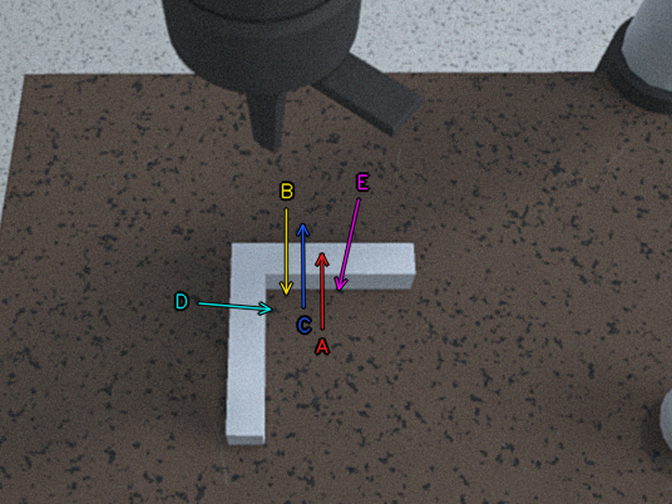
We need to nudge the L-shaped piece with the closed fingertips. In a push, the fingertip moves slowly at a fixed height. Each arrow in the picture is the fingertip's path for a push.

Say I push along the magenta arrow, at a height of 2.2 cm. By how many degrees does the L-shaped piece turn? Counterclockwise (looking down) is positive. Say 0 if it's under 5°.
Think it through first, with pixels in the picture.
The push goes from (358, 199) to (338, 288).
In the picture, it goes mostly down.
The center of mass is at (288, 307). Projected to the push's height, it's at (288, 302).
The push's line passes right of the center of mass.
Pushing down, right of the center of mass, turns it clockwise.
Answer: -17
